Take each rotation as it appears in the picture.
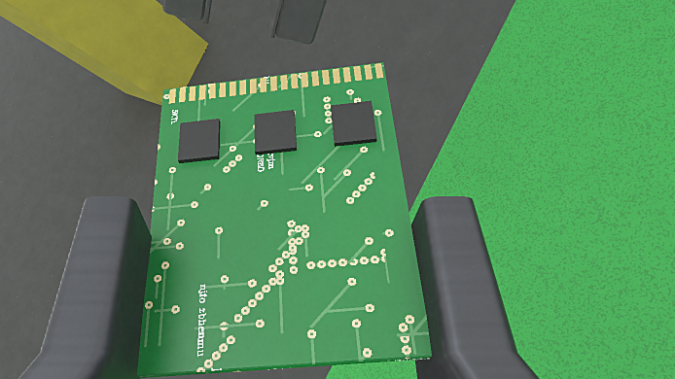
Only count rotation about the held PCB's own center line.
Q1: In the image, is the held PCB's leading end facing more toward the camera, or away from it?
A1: Away
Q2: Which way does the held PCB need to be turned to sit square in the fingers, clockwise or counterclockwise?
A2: Clockwise
